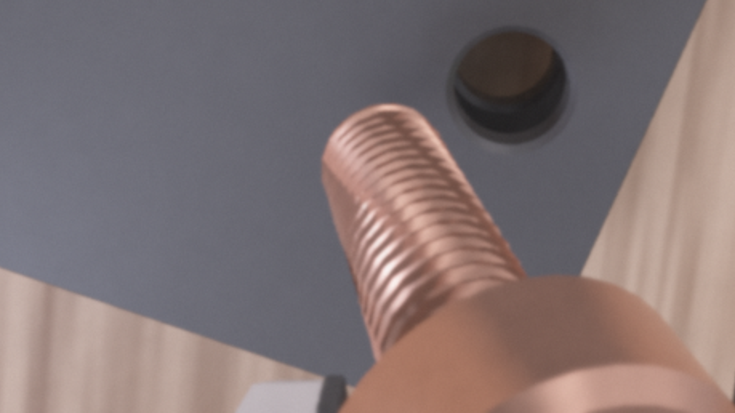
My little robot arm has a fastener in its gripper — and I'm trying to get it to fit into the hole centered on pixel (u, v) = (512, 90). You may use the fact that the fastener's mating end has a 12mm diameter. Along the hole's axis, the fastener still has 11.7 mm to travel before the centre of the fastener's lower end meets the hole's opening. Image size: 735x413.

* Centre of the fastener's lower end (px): (381, 157)
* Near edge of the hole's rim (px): (514, 32)
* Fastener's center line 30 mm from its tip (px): (466, 346)
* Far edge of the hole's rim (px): (510, 147)
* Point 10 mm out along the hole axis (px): (518, 118)
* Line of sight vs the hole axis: 17 degrees
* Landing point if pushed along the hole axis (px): (390, 120)
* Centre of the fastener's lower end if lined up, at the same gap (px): (519, 123)
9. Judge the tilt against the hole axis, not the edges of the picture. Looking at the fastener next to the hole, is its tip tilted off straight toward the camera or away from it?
Its tip is tilted off toward the camera.
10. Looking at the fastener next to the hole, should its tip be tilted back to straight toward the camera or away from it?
Its tip should be tilted back away from the camera.
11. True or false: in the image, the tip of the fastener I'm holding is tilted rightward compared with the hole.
False
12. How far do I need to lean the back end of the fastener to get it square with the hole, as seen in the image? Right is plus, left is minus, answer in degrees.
-16°
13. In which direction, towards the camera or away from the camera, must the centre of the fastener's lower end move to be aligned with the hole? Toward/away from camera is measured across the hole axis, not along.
Towards
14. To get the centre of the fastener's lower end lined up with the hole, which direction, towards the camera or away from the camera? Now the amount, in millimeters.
Towards, 3.6 mm
